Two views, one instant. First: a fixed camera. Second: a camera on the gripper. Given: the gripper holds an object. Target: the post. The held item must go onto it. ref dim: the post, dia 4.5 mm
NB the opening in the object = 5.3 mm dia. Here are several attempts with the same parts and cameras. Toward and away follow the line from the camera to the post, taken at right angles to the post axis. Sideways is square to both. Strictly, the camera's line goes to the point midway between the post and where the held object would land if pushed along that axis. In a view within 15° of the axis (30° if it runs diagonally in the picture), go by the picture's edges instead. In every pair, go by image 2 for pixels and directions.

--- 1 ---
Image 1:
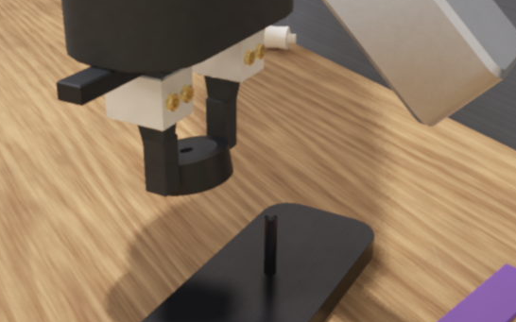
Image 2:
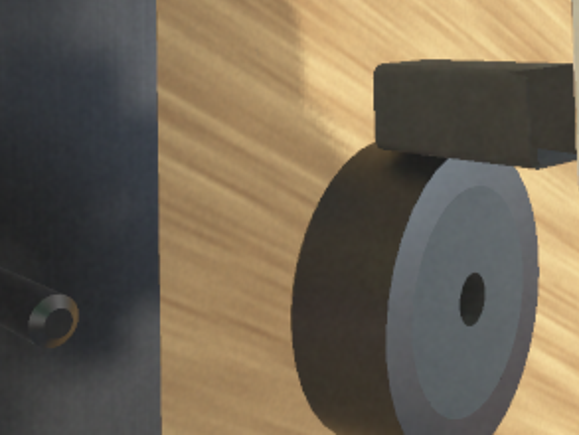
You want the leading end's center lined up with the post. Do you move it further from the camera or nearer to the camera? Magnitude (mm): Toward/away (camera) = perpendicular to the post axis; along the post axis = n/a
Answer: nearer, 32.0 mm

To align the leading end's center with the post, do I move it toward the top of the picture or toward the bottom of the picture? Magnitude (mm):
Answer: down, 12.8 mm

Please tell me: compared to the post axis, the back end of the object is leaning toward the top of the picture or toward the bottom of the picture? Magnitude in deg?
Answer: up, 5°

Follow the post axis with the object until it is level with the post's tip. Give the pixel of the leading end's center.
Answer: (359, 276)

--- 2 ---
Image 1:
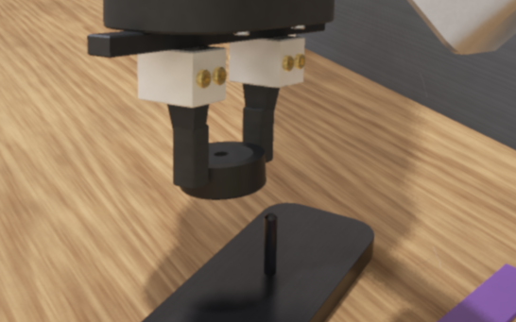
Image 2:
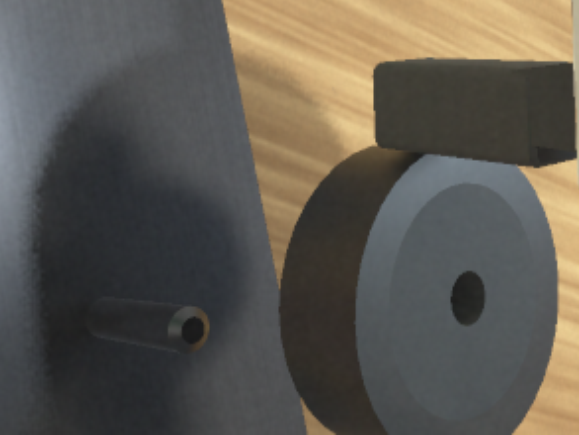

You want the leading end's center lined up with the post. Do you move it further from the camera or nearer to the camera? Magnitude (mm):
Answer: nearer, 19.5 mm

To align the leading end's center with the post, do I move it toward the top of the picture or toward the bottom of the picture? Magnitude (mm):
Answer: down, 5.8 mm

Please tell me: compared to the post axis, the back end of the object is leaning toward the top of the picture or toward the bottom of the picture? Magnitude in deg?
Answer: down, 3°

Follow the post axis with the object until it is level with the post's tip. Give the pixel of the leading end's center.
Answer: (358, 286)

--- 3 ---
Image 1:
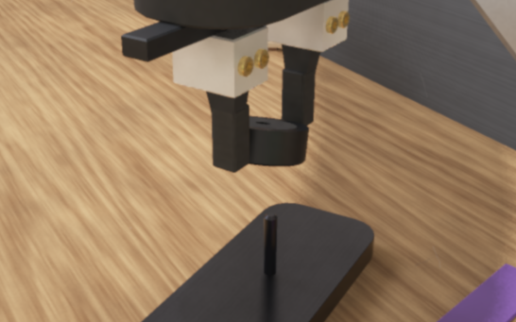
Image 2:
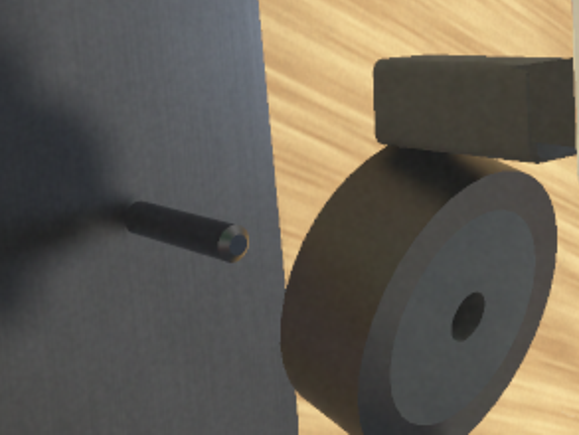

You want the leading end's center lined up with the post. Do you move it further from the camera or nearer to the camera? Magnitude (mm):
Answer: nearer, 4.4 mm

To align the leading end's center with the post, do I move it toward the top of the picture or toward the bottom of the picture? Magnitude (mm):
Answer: down, 1.8 mm

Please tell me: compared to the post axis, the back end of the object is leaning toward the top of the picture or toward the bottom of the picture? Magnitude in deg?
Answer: down, 13°

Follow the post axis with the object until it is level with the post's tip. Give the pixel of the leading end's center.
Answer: (270, 237)

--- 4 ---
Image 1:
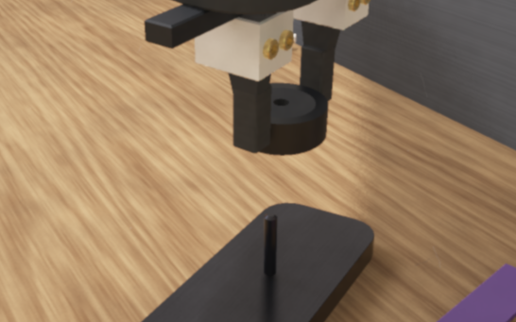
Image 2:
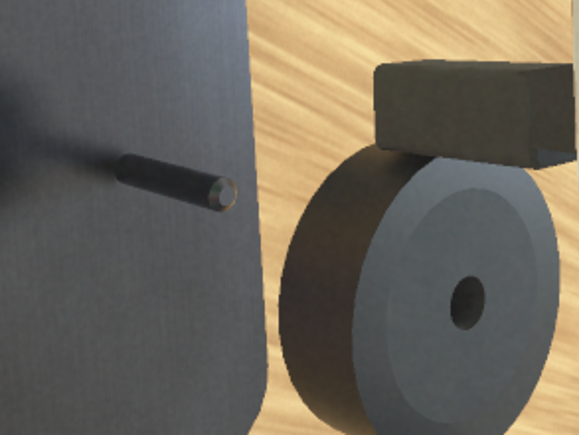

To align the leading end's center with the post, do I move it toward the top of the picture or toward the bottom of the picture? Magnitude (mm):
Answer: up, 4.1 mm

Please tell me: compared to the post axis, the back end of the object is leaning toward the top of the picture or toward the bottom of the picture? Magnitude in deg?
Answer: up, 2°

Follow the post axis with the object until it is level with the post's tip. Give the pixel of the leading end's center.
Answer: (224, 229)

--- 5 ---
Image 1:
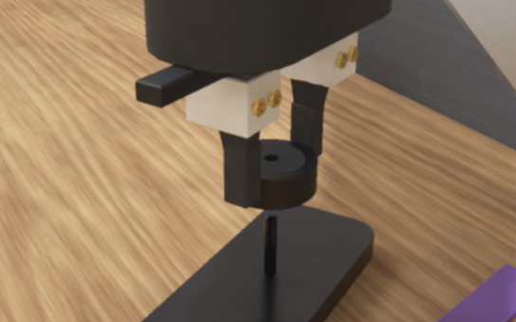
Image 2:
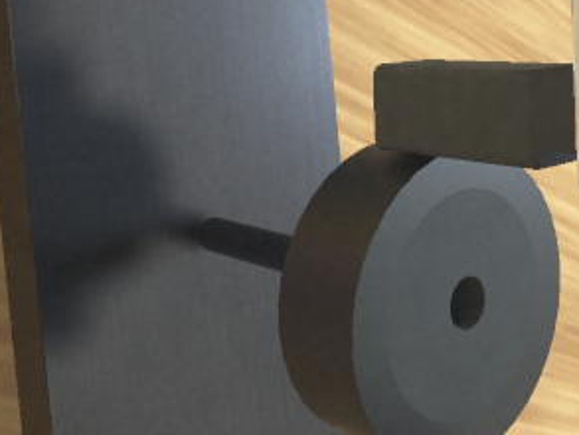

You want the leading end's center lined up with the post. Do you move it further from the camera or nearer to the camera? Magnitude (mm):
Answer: 0.0 mm

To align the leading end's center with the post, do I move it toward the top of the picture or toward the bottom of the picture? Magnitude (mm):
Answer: 0.0 mm

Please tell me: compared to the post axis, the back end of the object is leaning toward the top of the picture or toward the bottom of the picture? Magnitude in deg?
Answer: 0°

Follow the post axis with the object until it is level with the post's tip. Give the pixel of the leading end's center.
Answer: (327, 265)
